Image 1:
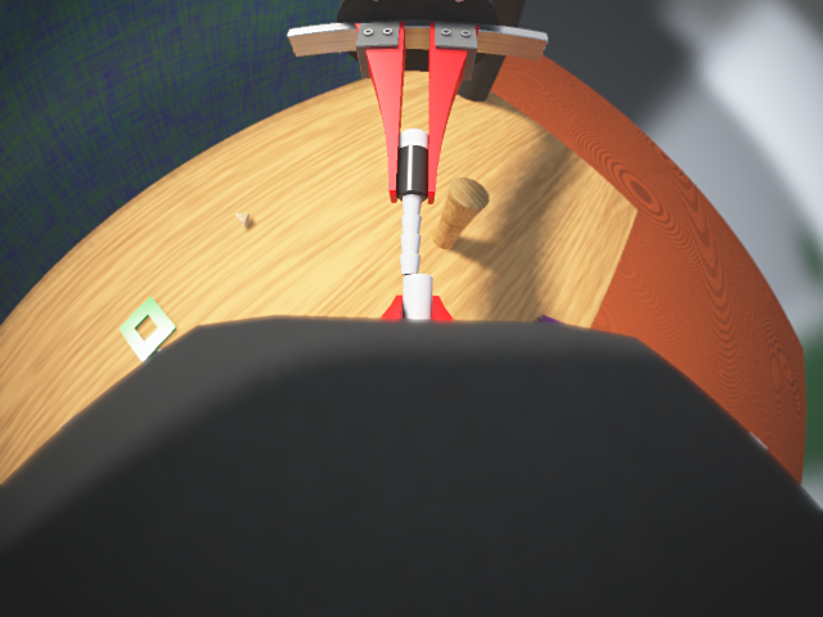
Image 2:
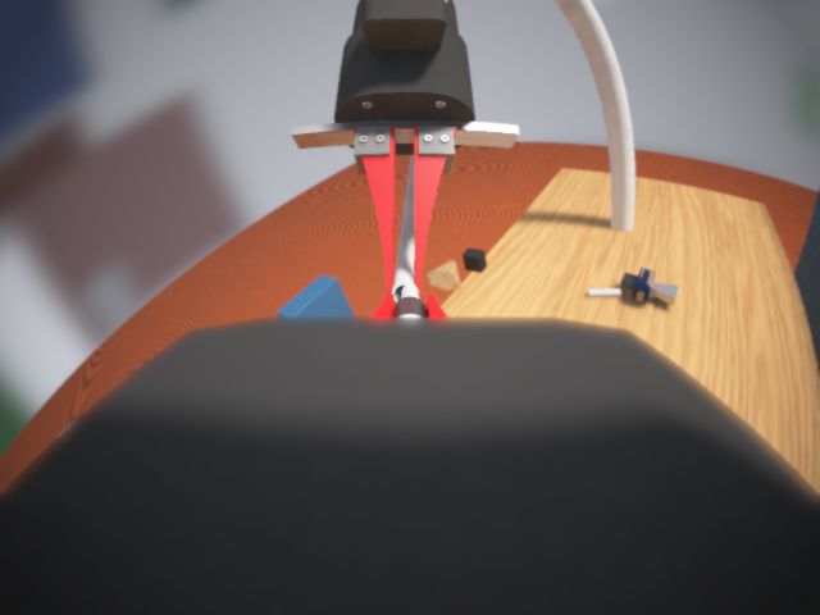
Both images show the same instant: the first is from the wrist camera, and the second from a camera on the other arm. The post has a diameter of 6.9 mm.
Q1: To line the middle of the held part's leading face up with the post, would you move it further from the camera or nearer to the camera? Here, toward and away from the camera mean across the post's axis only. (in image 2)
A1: Nearer

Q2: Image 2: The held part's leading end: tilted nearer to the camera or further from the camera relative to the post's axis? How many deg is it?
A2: 0°
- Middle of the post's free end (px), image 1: x=409, y=274
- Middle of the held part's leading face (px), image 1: x=418, y=276
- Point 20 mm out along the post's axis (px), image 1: x=408, y=335
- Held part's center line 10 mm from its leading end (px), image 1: x=417, y=306
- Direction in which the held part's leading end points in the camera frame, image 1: [0.03, -1.00, 0.09]
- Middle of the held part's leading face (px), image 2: x=403, y=293
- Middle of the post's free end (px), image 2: x=409, y=289
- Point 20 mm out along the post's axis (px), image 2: x=409, y=277
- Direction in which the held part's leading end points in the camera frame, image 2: [0.00, 0.33, -0.95]
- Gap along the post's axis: 0.1 mm
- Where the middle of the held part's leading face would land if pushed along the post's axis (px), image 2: x=403, y=293
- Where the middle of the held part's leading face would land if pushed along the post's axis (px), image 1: x=418, y=276
